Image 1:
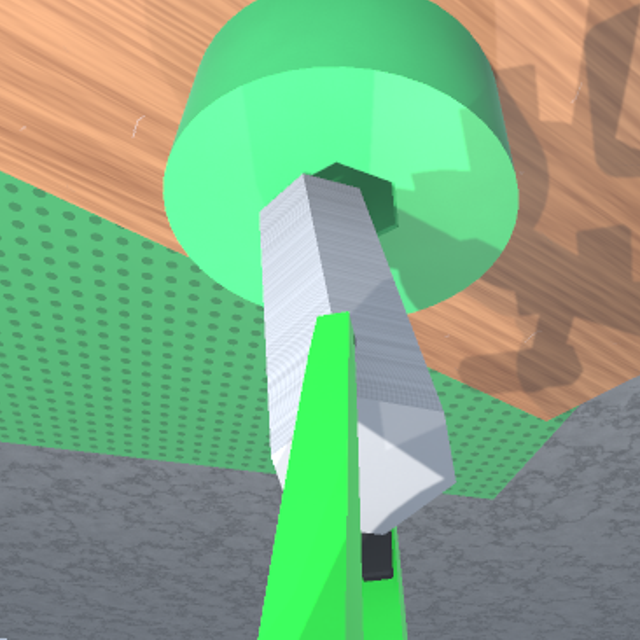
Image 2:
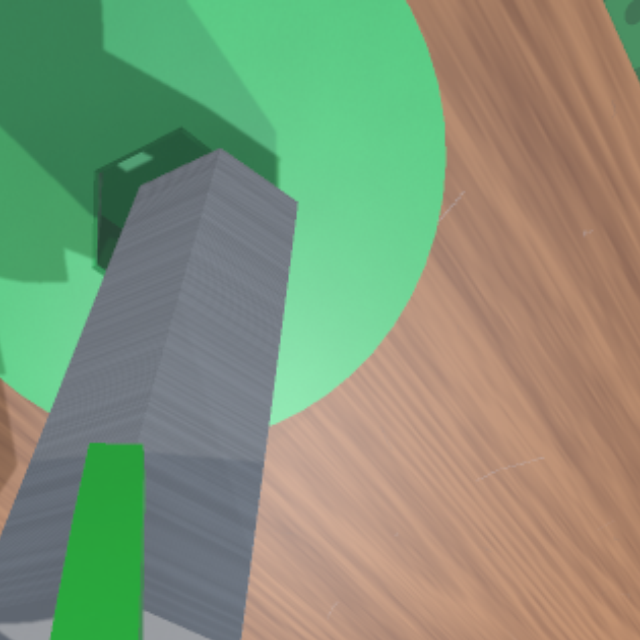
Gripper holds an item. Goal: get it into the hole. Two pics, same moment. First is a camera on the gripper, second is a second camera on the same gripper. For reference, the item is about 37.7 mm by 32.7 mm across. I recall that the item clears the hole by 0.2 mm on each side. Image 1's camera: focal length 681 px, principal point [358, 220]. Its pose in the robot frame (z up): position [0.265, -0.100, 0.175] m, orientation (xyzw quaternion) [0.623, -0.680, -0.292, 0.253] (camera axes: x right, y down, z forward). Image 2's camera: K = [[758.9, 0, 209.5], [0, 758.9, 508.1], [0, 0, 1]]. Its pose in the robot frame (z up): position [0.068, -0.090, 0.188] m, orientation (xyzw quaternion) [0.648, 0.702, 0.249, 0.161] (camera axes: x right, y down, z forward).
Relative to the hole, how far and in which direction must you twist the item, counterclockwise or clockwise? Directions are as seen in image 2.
Twist it 4° clockwise.

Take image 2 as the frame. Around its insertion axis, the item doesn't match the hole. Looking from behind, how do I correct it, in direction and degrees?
Clockwise by 4°

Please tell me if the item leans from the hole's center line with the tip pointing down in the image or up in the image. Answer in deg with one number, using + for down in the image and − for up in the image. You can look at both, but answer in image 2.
-16

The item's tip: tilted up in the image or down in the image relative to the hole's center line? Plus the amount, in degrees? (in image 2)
Up, 16°
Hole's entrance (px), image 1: [343, 208]
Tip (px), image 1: [315, 225]
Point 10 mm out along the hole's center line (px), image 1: [342, 230]
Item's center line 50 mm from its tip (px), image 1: [334, 312]
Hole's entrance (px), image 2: [173, 228]
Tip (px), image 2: [216, 235]
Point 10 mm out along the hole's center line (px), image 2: [176, 240]
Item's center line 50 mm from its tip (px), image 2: [177, 391]
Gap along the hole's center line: 6 mm
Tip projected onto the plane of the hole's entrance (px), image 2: [213, 228]
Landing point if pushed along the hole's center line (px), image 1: [317, 211]
